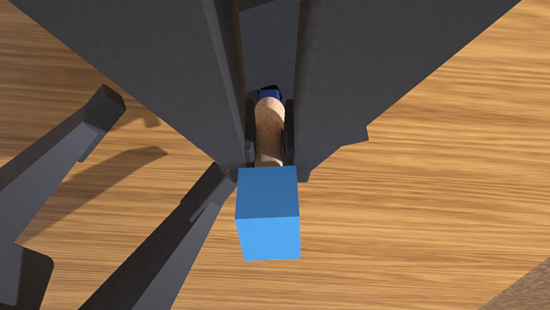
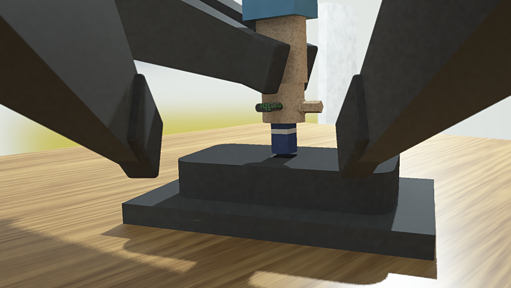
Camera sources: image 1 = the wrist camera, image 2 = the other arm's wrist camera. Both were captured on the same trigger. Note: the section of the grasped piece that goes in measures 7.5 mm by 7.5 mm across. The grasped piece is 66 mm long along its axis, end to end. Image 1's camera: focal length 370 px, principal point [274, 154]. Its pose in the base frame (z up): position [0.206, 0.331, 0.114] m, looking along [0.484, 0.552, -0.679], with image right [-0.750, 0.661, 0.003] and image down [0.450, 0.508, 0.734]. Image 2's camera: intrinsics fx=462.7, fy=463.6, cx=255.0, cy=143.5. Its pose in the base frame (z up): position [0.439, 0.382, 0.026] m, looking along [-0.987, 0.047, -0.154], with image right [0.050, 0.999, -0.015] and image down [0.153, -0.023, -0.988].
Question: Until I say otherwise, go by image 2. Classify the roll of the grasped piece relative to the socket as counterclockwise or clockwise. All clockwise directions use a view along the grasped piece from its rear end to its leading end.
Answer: Clockwise
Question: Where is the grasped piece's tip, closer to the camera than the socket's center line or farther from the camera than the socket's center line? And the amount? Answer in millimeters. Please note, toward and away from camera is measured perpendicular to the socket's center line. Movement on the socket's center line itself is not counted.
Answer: 0.0 mm
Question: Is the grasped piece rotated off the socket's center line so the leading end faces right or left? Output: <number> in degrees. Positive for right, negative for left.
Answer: 1
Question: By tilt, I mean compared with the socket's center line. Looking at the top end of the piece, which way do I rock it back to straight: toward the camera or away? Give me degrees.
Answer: Toward the camera, 2°
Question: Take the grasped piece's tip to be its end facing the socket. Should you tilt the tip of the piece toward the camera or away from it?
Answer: away
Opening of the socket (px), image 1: [269, 95]
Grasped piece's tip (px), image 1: [269, 97]
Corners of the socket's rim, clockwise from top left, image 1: [256, 89], [276, 84], [282, 100], [263, 105]
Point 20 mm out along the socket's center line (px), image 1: [269, 129]
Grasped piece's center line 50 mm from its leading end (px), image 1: [269, 195]
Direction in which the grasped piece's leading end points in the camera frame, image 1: [-0.01, -0.71, 0.70]
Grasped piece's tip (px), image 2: [284, 152]
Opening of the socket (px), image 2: [284, 155]
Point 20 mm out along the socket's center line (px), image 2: [283, 101]
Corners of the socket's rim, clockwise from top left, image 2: [270, 157], [277, 153], [297, 154], [291, 158]
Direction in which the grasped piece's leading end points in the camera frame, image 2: [0.04, 0.99, 0.13]
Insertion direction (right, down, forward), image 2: [0.02, 0.99, 0.15]
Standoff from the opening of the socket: 1.3 mm
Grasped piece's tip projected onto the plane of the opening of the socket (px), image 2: [284, 155]
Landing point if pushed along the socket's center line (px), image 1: [269, 95]
